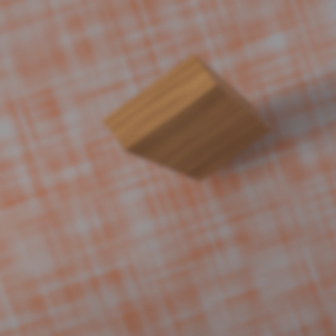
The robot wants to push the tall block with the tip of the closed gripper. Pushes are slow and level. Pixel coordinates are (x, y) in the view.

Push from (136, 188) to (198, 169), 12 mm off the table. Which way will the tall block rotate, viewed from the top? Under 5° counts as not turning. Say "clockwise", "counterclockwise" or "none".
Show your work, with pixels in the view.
In the view, it goes mostly right.
The center of mass is at (197, 125). Projected to the push's height, it's at (217, 138).
The push's line passes below the center of mass.
Pushing right, below the center of mass, turns it counterclockwise.
Answer: counterclockwise
